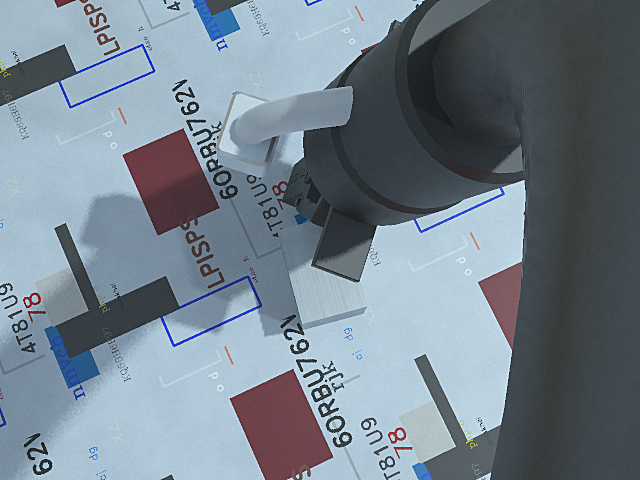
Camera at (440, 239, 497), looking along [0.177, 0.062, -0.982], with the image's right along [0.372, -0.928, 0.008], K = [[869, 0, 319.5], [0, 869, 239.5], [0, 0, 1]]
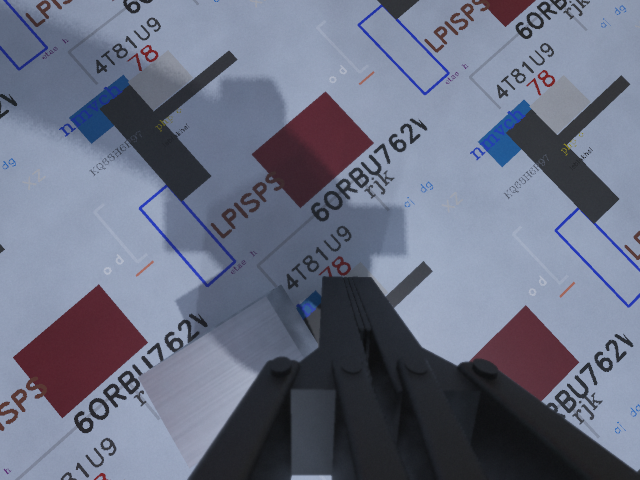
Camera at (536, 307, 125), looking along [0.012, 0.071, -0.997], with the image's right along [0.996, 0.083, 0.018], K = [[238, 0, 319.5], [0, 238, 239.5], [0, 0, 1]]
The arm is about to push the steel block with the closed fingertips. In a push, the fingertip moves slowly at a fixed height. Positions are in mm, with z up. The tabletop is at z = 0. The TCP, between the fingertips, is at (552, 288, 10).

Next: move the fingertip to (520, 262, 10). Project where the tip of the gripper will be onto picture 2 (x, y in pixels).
(273, 349)

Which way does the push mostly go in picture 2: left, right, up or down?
left

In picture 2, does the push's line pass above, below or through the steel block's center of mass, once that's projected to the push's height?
Below it

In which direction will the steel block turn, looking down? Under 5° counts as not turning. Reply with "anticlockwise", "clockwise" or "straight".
clockwise

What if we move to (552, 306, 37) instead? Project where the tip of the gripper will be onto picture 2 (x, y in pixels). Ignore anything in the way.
(359, 263)
